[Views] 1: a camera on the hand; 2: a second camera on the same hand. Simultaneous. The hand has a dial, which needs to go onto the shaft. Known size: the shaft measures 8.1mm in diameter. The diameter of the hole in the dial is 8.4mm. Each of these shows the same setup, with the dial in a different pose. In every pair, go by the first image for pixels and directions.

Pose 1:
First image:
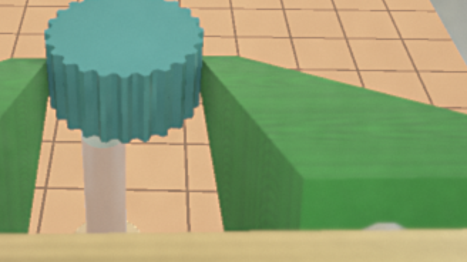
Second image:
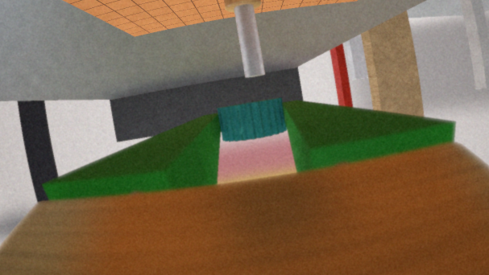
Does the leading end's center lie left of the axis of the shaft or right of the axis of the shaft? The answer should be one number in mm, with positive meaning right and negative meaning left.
3.9

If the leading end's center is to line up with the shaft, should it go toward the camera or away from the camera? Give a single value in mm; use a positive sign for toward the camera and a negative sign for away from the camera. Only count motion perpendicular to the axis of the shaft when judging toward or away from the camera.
-1.9

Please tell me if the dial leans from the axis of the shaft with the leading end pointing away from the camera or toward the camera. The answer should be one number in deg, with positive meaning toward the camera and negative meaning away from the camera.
0

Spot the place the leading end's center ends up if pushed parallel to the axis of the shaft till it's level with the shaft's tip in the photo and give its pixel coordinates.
(125, 139)

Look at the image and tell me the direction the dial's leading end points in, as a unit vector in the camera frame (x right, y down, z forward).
[0.01, 0.81, 0.59]

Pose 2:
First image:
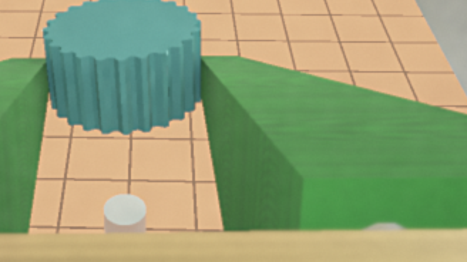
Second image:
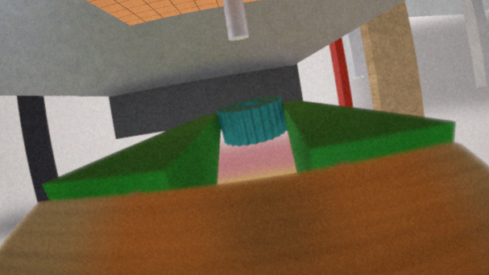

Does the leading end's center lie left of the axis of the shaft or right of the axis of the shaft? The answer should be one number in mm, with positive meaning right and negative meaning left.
0.4

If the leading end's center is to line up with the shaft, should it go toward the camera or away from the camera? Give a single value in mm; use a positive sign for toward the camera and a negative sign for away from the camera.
1.4

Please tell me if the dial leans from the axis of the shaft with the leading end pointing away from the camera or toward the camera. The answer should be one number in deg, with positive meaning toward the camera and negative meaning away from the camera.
8

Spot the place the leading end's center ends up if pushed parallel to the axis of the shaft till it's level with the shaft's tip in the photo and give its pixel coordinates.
(126, 203)

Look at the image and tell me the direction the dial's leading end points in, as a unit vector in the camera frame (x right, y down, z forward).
[0.06, 0.89, 0.46]

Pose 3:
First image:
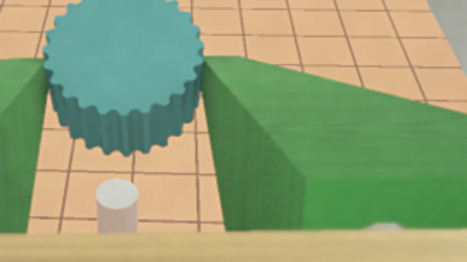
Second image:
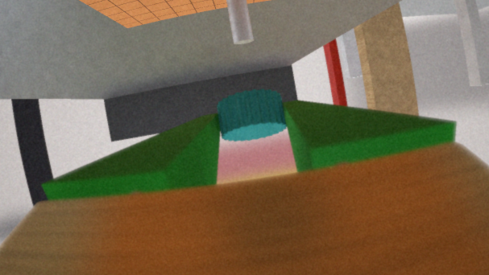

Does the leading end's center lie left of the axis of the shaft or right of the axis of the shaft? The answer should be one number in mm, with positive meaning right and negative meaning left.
2.1

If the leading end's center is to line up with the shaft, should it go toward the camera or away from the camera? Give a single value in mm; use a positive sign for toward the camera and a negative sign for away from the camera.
0.7

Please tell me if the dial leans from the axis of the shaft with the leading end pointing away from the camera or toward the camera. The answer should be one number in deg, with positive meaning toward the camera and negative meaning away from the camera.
-19

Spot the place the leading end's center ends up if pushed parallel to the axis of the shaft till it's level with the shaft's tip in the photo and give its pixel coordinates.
(127, 190)

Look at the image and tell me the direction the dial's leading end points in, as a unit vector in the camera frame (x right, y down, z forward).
[0.03, 0.57, 0.82]

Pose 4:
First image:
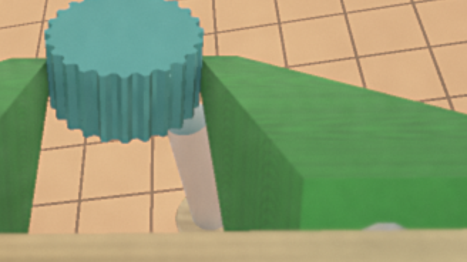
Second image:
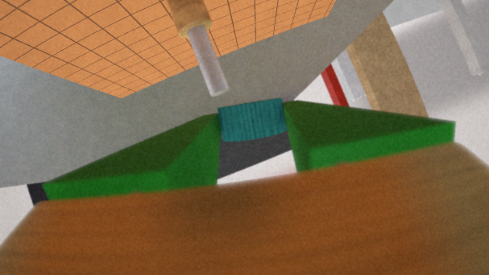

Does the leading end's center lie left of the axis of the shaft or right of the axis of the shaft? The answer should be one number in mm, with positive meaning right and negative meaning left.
-9.1

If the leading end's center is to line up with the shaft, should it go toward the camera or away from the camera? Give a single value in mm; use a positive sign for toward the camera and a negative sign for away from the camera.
1.8

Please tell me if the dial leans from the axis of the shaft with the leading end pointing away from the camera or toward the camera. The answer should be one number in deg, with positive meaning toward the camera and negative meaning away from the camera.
5

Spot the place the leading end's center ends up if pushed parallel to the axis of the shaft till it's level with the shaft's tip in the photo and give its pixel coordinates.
(135, 125)

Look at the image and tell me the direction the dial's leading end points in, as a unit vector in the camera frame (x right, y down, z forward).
[0.01, 0.81, 0.59]

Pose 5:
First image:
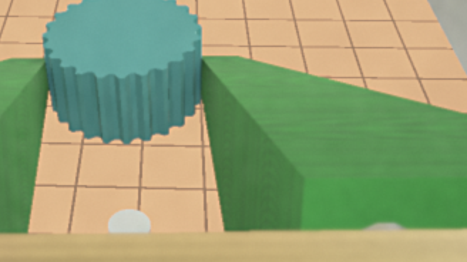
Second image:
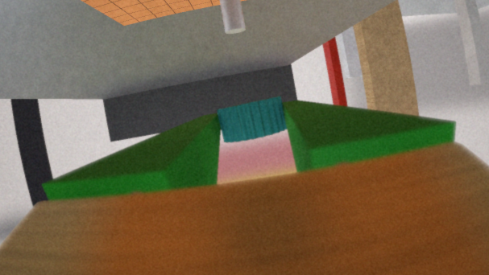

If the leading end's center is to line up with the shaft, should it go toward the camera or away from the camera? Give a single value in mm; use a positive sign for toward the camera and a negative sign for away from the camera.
3.5

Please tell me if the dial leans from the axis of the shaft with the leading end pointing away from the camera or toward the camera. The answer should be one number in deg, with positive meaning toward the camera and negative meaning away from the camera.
0

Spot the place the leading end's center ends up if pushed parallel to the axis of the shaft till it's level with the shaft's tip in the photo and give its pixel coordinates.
(129, 211)

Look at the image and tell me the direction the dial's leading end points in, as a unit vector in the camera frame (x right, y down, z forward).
[0.06, 0.81, 0.59]
